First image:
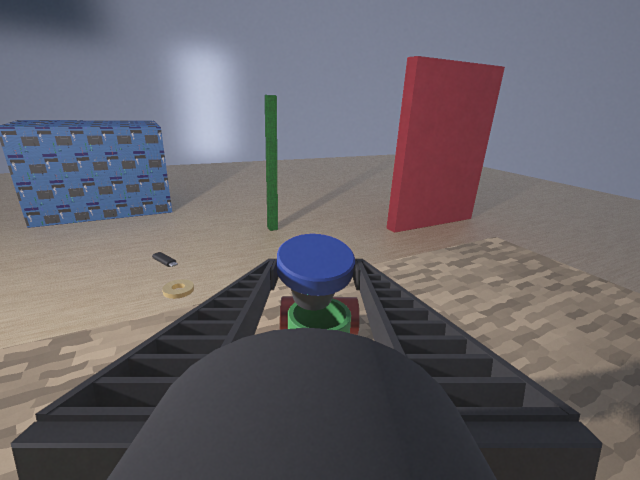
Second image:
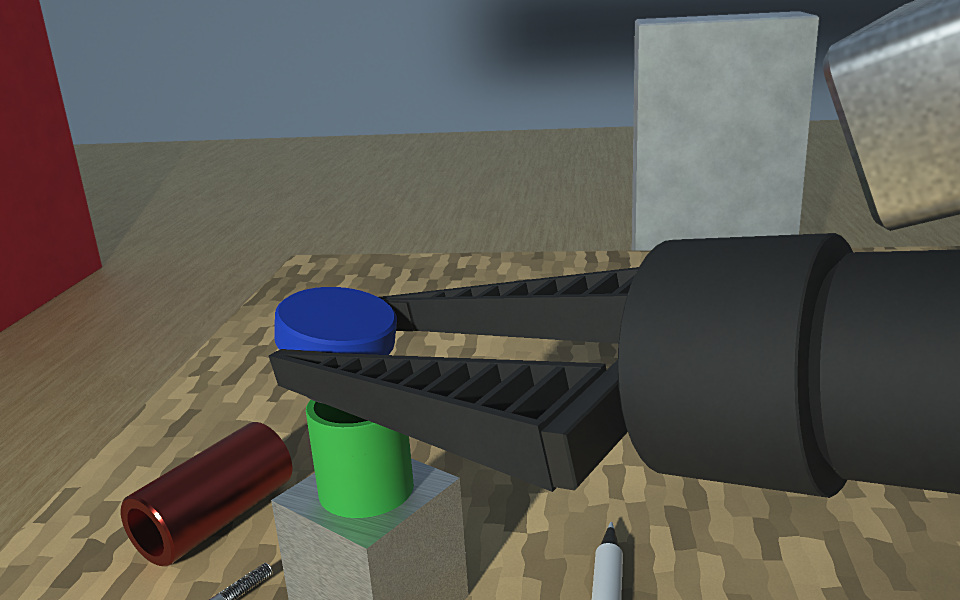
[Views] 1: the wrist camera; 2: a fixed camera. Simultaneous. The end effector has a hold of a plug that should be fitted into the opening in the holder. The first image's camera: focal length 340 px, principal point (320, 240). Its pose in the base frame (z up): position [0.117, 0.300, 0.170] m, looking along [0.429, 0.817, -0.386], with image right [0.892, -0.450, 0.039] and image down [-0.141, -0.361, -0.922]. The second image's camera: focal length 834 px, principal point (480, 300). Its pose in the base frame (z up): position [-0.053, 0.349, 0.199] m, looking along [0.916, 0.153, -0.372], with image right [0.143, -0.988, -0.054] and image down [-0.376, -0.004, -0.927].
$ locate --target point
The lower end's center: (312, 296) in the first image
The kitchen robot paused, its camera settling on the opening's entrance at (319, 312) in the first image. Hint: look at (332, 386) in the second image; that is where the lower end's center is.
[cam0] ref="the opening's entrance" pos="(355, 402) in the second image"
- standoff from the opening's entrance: 6.4 mm
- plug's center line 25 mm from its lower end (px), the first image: (315, 259)
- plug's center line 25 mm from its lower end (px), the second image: (336, 322)
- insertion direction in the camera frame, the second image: [0.05, 0.93, 0.37]
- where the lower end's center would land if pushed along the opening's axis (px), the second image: (334, 403)
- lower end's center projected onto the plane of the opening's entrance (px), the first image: (312, 306)

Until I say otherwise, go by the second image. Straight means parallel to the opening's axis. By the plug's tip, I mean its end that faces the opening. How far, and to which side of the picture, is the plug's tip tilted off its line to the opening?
10° to the left

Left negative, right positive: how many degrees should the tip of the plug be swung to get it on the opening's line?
10°
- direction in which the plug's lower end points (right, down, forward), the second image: [-0.13, 0.89, 0.44]
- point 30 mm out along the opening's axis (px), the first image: (322, 262)
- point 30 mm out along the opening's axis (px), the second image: (345, 321)
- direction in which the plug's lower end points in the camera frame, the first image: [-0.08, 0.82, 0.56]

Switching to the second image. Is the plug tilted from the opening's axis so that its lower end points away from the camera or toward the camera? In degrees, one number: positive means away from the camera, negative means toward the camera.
7

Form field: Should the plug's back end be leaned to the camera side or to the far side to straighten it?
The back end should be leaned 7° to the far side.

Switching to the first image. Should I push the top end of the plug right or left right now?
Left

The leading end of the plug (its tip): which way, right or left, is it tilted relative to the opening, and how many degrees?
Left, 3°

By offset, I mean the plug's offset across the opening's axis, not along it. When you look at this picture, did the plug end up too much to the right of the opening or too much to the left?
left

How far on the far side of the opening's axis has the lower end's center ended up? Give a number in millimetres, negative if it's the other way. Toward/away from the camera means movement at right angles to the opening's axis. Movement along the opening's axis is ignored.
5.9

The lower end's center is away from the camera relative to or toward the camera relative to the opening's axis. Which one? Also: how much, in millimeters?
away, 5.9 mm
